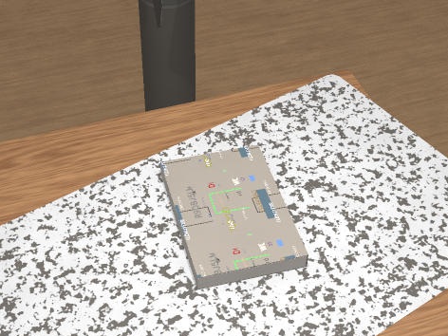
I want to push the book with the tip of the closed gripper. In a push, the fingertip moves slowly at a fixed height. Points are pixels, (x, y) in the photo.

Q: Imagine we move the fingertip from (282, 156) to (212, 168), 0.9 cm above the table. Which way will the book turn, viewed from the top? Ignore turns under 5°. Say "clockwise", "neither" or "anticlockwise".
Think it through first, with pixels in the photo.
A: In the photo, it goes mostly left.
The center of mass is at (230, 211).
The push's line passes above the center of mass.
Pushing left, above the center of mass, turns it counterclockwise.
Answer: anticlockwise
